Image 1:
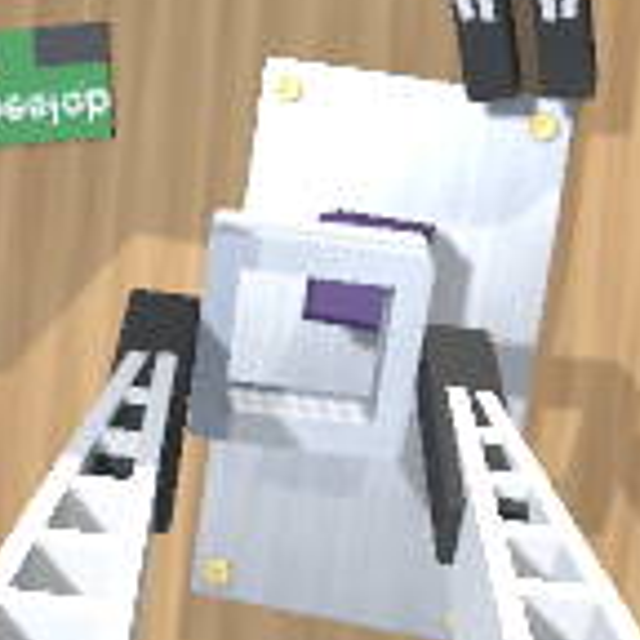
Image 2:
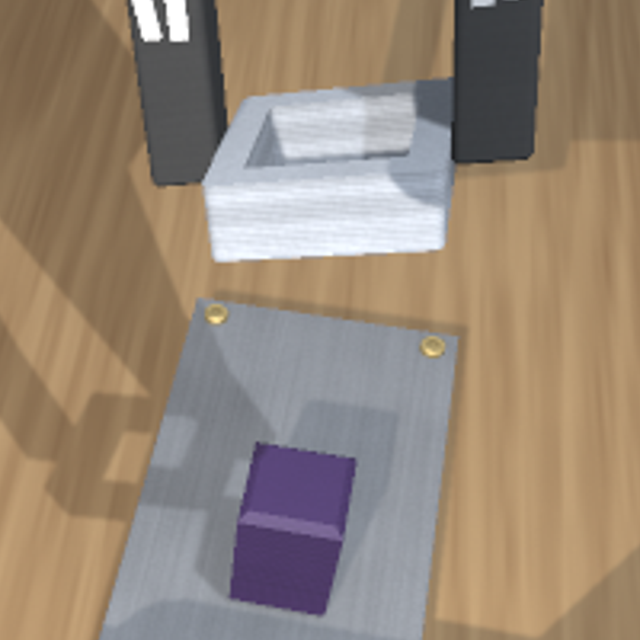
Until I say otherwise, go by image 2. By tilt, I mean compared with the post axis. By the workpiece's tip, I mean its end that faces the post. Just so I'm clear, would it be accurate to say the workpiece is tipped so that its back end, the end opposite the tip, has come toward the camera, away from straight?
No
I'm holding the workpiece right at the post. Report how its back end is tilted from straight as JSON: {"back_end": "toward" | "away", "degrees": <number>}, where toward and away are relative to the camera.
{"back_end": "away", "degrees": 14}
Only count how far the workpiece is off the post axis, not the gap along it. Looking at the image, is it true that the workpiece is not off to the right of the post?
Yes
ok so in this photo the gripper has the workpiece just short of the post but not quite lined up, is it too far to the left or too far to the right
too far to the left
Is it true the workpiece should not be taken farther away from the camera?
Yes
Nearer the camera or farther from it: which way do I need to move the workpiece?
Nearer the camera.
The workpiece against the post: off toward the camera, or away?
away
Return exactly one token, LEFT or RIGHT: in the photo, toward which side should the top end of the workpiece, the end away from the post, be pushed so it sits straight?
RIGHT
